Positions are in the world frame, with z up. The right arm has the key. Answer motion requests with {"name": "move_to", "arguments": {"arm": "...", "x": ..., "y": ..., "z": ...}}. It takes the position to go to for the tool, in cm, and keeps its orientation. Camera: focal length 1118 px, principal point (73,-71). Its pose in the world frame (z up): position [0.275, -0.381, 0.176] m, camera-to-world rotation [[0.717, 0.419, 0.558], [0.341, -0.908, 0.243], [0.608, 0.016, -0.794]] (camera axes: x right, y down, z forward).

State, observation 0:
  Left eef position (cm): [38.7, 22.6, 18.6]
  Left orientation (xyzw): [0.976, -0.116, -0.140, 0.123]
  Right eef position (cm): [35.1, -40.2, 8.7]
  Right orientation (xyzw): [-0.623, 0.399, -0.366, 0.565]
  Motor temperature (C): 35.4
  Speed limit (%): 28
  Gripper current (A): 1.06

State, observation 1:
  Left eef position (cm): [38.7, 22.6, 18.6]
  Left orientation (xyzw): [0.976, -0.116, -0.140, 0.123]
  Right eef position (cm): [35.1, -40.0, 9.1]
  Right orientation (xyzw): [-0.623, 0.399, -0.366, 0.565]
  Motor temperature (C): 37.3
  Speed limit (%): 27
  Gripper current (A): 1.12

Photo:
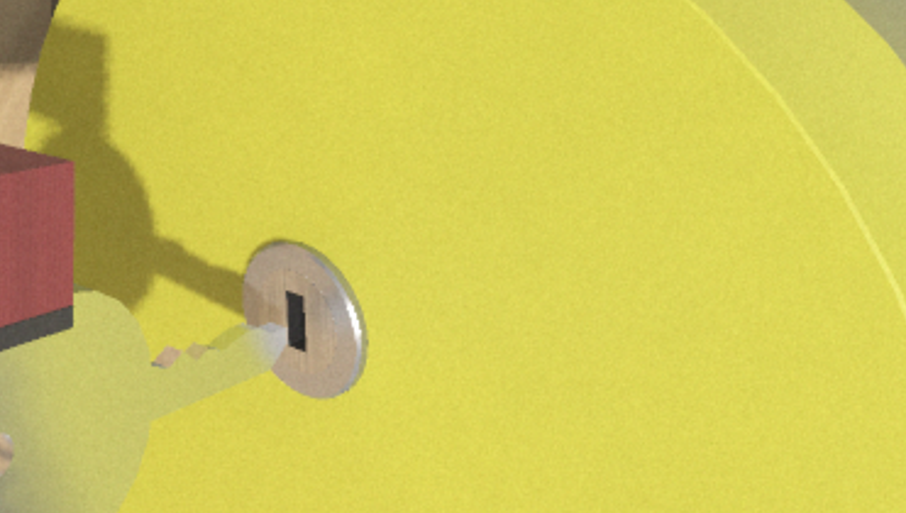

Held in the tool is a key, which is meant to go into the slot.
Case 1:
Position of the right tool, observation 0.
[35.1, -40.2, 8.7]
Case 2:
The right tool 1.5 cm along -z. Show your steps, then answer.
Now at [35.1, -40.0, 9.1]
Move by [0.0, 0.0, -1.5]
x: 35.1 + 0.0 = 35.1
y: -40.0 + 0.0 = -40.0
z: 9.1 - 1.5 = 7.6
Final answer: {"name": "move_to", "arguments": {"arm": "right", "x": 35.1, "y": -40.0, "z": 7.6}}
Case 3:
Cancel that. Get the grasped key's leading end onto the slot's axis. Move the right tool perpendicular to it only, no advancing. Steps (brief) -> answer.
Now at [35.1, -40.0, 9.1]
Move by [0.0, 0.0, -0.1]
x: 35.1 + 0.0 = 35.1
y: -40.0 + 0.0 = -40.0
z: 9.1 - 0.1 = 9.0
Final answer: {"name": "move_to", "arguments": {"arm": "right", "x": 35.1, "y": -40.0, "z": 9.0}}
